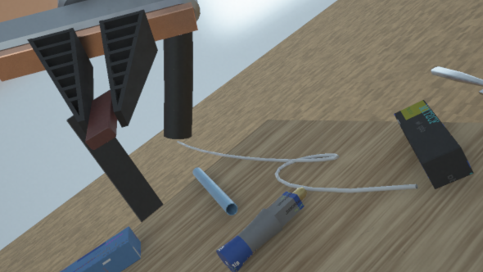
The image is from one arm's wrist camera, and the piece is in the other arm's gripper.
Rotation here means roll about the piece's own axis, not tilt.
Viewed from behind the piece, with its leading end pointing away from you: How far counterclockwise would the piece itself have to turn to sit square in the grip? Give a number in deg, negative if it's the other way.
17.8
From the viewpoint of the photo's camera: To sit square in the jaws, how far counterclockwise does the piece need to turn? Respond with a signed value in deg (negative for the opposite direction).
-17.8
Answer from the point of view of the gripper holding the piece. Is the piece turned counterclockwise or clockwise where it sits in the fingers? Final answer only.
Clockwise
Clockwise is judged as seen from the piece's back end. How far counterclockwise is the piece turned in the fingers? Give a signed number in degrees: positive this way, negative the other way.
-17.8
